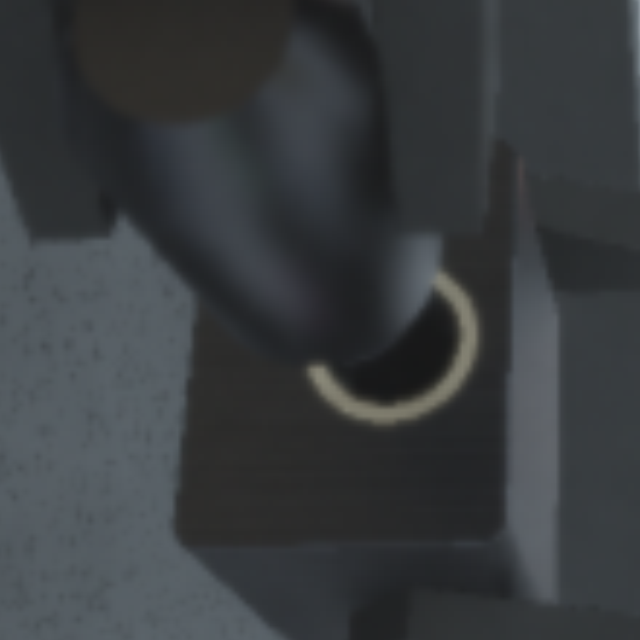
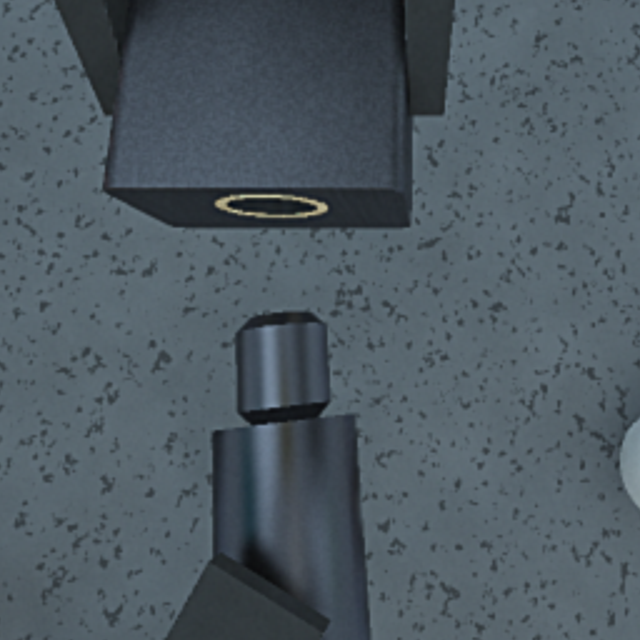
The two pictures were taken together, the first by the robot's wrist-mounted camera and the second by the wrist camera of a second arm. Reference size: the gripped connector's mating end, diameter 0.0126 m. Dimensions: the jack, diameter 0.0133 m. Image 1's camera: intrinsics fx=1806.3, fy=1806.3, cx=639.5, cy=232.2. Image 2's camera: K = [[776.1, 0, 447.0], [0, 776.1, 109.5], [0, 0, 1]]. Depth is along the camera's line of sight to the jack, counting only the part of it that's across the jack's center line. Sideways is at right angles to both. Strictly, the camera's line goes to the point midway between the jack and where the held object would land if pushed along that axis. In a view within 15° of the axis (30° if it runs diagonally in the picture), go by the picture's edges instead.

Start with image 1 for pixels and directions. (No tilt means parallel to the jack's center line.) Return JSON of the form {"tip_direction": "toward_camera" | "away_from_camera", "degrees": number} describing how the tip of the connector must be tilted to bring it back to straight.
{"tip_direction": "toward_camera", "degrees": 7}
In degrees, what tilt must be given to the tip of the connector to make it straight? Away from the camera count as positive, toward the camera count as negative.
-7°
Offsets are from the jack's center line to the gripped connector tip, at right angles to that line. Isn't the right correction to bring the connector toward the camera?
No
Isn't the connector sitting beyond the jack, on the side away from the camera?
No
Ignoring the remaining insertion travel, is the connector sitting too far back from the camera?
No.
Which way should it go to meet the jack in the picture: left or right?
Right
